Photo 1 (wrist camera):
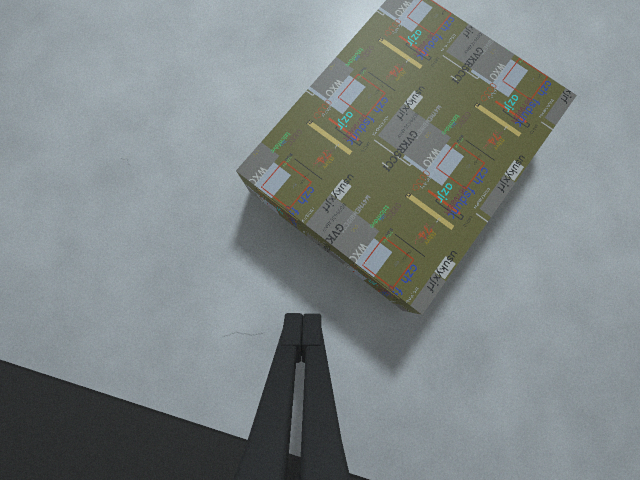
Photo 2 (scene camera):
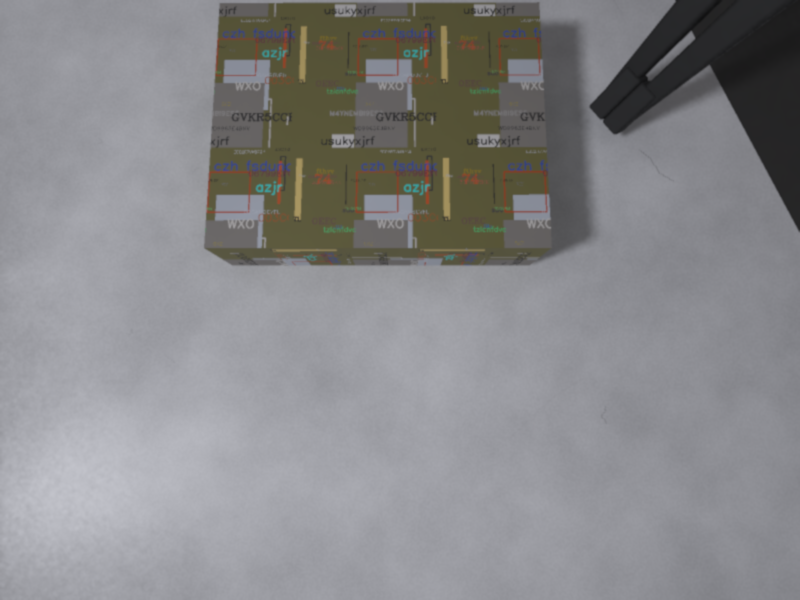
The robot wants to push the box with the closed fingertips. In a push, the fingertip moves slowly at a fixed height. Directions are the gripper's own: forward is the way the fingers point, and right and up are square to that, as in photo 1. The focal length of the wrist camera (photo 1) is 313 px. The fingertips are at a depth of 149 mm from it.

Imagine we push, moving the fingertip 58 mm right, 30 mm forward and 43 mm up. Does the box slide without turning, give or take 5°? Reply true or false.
false
